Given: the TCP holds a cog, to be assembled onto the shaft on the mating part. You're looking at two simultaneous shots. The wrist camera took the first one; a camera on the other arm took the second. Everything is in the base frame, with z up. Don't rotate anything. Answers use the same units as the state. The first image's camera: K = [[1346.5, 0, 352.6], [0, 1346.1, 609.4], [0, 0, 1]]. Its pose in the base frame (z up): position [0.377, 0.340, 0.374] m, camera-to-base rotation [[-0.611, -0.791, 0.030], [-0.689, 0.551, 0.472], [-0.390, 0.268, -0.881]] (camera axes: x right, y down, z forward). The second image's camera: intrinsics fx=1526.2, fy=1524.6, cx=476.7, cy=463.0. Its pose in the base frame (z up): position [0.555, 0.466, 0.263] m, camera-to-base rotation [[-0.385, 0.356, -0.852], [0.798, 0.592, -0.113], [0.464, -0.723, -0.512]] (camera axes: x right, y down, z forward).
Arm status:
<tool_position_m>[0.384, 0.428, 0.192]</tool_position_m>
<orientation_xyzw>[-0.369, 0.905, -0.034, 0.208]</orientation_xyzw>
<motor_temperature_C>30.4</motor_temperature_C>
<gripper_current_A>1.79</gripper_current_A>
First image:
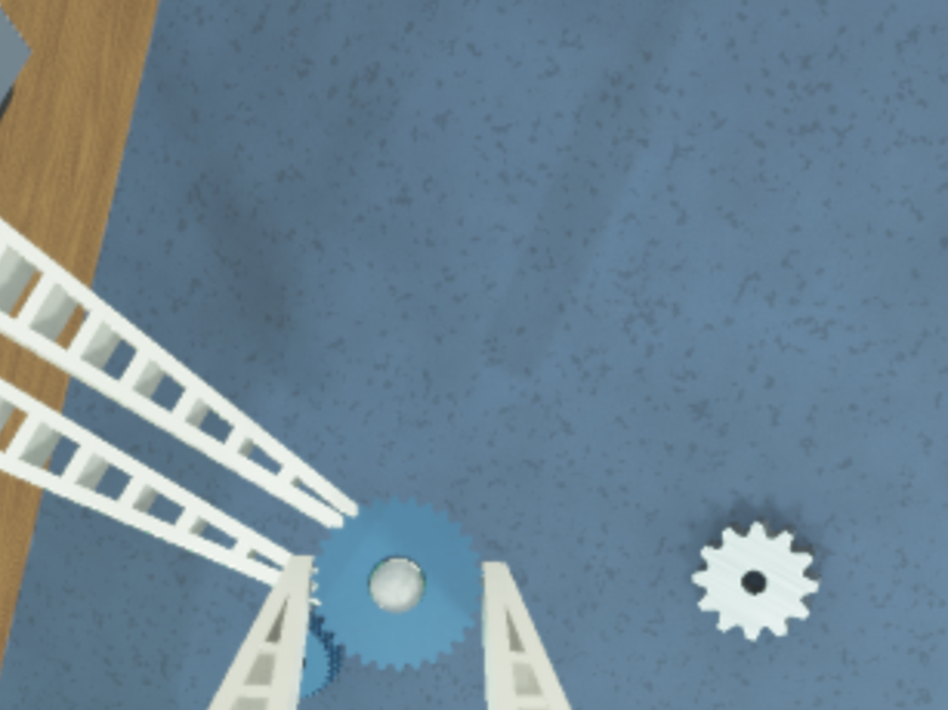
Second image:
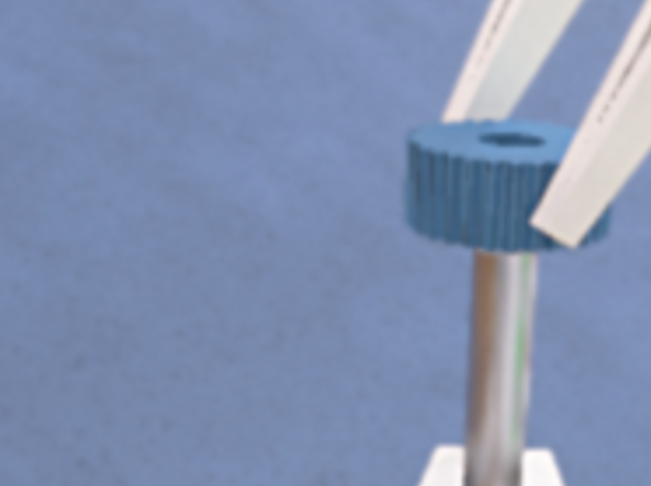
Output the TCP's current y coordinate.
0.428
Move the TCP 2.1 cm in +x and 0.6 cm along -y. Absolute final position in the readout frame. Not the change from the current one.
[0.405, 0.422, 0.192]
